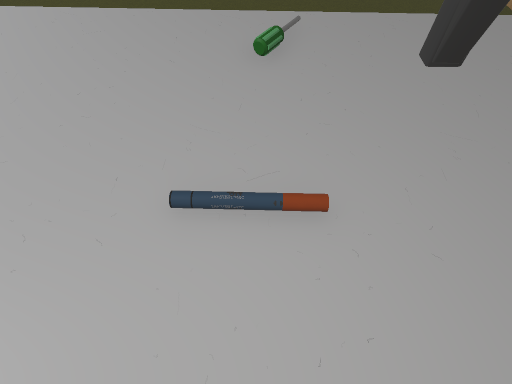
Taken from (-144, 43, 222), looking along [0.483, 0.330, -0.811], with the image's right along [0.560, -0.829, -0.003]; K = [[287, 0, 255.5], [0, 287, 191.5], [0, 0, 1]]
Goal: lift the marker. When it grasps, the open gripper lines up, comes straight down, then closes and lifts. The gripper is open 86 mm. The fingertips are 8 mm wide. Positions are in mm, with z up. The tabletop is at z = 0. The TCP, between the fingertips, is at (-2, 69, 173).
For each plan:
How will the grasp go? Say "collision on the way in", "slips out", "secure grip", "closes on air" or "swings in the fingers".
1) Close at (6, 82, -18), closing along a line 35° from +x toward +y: collision on the way in
